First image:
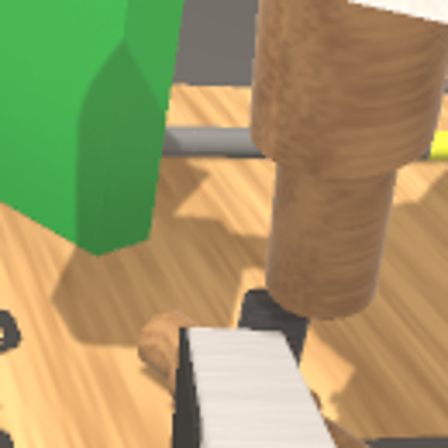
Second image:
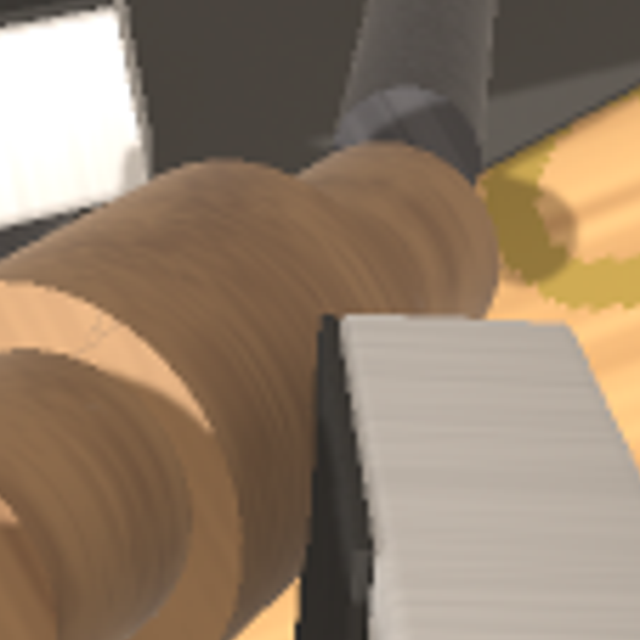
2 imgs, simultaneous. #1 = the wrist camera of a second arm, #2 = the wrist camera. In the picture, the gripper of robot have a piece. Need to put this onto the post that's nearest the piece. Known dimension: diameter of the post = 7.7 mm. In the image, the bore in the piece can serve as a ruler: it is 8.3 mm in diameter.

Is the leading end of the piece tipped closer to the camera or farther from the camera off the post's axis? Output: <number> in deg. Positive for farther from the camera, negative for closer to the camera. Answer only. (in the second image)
2

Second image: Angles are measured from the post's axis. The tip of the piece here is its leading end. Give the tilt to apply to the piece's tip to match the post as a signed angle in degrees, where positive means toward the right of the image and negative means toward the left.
-16°

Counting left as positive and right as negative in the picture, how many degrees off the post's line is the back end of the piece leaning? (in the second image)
16°

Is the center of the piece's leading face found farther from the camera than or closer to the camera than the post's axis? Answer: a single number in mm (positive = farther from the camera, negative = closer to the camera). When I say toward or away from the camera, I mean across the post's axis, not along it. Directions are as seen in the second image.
4

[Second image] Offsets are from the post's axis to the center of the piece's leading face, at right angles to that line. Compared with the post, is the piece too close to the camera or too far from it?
Too far
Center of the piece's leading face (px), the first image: [320, 284]
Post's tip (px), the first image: [277, 303]
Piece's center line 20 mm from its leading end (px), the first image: [342, 126]
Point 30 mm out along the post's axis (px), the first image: [335, 29]
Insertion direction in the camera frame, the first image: [-0.13, 0.82, 0.56]
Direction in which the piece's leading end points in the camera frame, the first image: [0.00, 0.66, 0.75]
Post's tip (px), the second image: [406, 159]
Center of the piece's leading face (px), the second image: [389, 255]
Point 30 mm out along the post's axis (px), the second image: [373, 359]
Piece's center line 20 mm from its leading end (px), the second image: [253, 352]
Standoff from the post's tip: 4 mm
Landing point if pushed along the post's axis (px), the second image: [392, 233]
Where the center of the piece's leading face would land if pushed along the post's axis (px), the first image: [313, 313]

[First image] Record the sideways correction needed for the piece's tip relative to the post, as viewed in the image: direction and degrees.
Left, 4°
